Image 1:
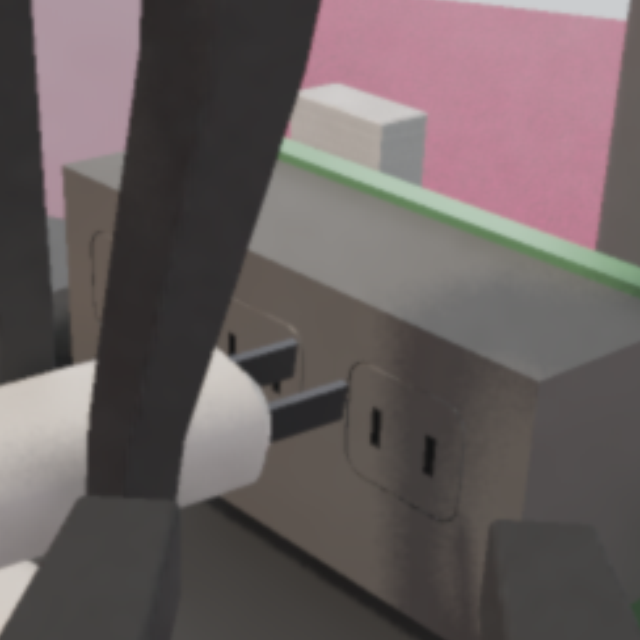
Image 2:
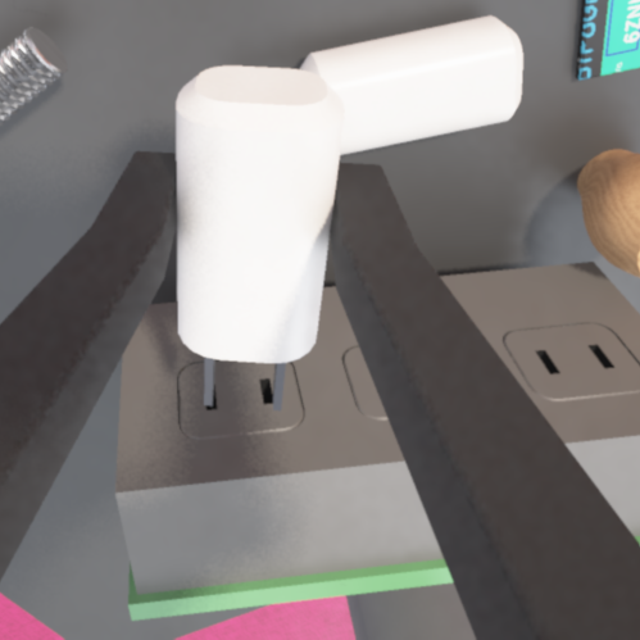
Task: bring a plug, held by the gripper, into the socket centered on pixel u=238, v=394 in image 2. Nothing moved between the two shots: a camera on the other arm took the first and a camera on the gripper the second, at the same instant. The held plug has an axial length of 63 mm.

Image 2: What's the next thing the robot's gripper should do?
Tilt the plug's back end 4° left, pivoting on its tip. Turn it 9° counterclockwise, as seen from its back end. Shift the plug 0.9 mm left and 17.5 mm farther from the camera. Then slide it straight in.
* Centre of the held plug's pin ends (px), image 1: [319, 378]
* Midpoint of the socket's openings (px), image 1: [402, 441]
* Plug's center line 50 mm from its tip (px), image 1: [25, 469]
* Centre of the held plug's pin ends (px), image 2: [243, 396]
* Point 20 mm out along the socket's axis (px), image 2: [235, 328]
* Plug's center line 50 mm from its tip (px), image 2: [256, 164]
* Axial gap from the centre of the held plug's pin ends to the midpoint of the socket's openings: 19.5 mm
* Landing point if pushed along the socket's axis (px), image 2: [246, 462]
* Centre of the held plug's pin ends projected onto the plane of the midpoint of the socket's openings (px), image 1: [410, 345]
